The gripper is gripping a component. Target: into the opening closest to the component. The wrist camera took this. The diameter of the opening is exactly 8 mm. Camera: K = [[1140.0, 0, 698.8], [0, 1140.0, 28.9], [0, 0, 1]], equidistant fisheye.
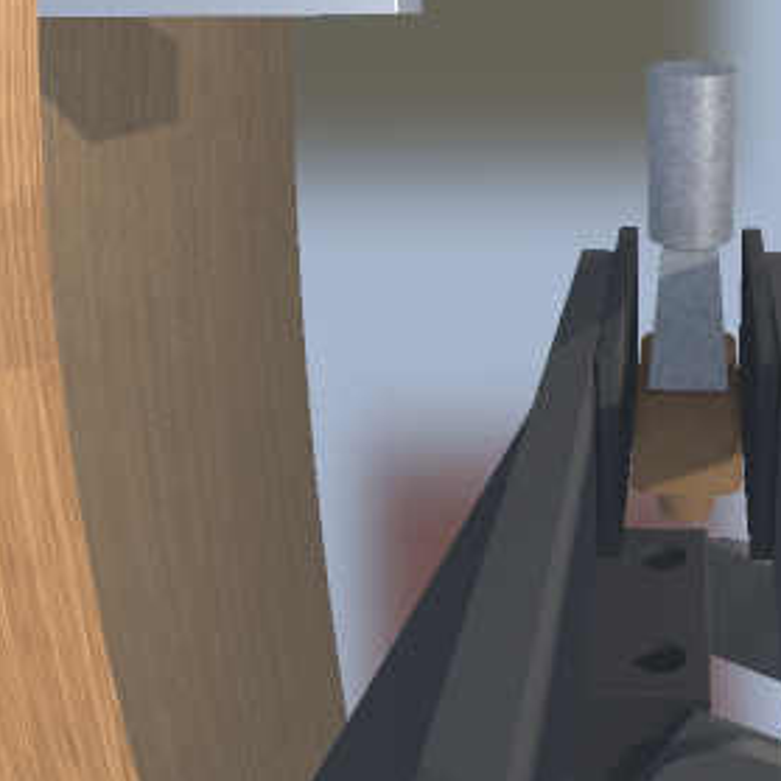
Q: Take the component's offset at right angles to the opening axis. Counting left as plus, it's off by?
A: -4 mm
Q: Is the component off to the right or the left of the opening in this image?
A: The right
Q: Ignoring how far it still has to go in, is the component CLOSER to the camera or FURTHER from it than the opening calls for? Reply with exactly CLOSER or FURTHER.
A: CLOSER
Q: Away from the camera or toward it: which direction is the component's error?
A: Toward the camera.
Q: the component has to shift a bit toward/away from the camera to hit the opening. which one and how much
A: away, 2 mm
